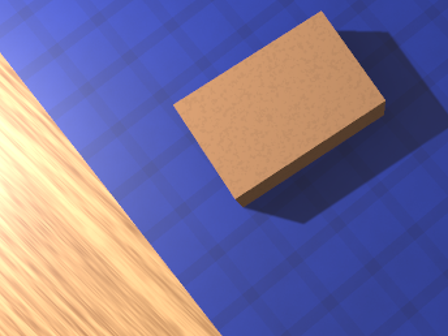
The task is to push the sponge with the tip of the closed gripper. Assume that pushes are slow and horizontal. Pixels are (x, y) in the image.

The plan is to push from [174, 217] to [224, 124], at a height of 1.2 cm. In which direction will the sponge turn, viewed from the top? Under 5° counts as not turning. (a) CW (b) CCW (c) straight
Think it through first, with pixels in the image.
In the image, it goes mostly up.
The center of mass is at [281, 110].
The push's line passes left of the center of mass.
Pushing up, left of the center of mass, turns it clockwise.
Answer: a
